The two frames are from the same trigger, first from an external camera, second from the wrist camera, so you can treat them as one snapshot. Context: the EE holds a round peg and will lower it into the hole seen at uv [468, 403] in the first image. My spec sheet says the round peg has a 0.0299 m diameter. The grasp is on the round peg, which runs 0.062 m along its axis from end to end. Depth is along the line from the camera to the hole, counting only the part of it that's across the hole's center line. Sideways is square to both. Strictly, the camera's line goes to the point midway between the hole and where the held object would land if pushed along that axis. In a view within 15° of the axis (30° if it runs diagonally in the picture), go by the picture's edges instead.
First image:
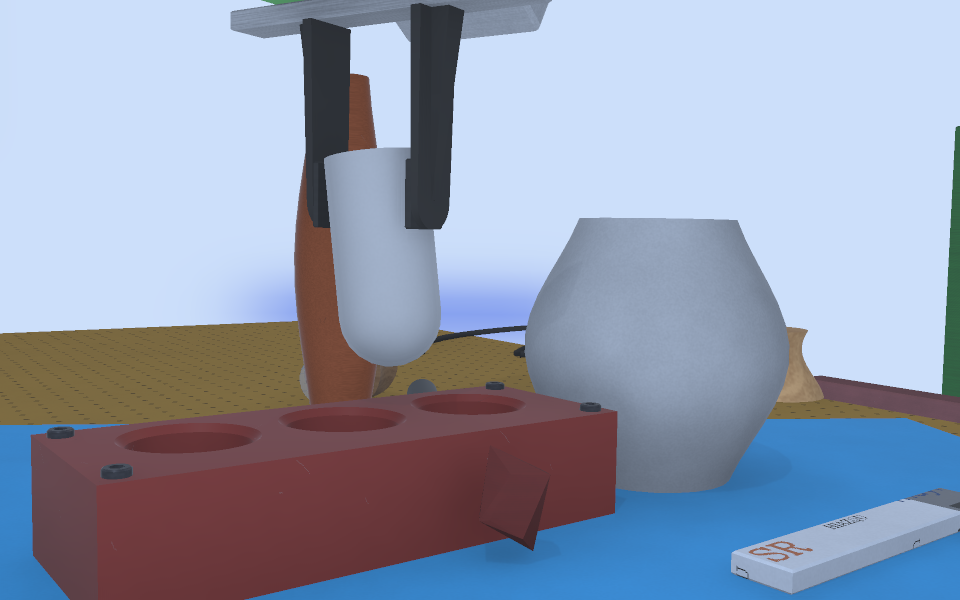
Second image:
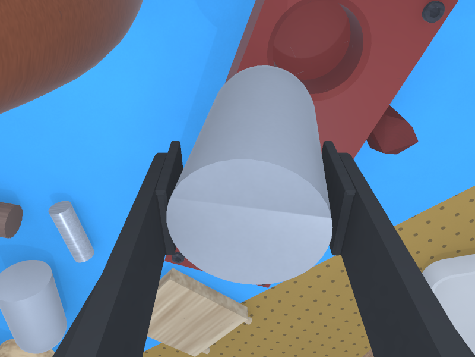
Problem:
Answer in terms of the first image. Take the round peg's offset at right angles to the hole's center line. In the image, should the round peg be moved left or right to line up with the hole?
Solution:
Right
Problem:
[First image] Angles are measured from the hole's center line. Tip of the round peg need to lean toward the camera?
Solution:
No
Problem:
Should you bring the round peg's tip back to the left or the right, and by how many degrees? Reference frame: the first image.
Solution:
The left, 6°
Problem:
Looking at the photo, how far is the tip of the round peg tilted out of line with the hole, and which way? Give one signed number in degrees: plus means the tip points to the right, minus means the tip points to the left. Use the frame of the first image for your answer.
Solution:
6°
